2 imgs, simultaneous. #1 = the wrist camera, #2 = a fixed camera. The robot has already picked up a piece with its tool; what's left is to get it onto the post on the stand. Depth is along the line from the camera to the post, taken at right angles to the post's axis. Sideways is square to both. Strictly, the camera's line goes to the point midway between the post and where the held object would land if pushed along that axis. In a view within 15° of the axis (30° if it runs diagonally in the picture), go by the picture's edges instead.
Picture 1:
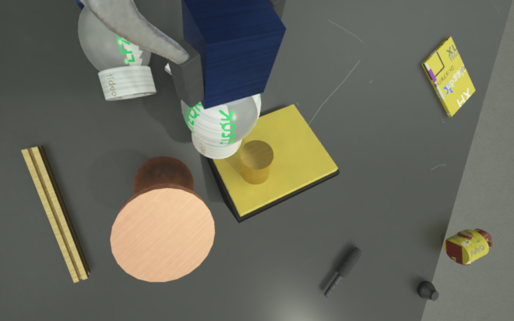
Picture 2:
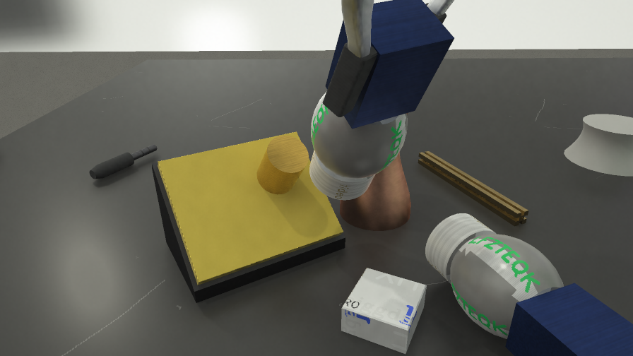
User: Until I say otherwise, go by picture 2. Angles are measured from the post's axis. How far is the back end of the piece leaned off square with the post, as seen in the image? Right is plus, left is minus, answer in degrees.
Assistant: -9°
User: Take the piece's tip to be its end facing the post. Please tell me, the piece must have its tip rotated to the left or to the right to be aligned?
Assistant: To the left.
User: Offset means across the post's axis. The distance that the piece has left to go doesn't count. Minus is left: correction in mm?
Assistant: -30.4 mm
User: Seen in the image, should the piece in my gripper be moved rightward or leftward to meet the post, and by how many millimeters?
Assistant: Leftward, 30.4 mm
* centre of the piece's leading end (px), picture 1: (217, 136)
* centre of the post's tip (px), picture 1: (257, 154)
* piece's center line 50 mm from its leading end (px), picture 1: (223, 94)
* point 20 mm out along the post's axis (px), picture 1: (258, 140)
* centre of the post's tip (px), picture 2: (288, 153)
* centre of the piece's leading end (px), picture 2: (340, 172)
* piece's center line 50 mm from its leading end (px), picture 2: (363, 114)
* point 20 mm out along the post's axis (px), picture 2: (298, 134)
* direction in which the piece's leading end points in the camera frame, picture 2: [-0.16, 0.53, 0.83]
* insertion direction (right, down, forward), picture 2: [-0.31, 0.46, 0.84]
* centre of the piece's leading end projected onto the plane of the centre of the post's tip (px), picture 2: (336, 178)
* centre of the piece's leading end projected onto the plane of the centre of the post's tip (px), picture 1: (217, 141)
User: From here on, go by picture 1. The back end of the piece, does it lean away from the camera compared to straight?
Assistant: No
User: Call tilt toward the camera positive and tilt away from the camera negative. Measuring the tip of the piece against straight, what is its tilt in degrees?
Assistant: -4°
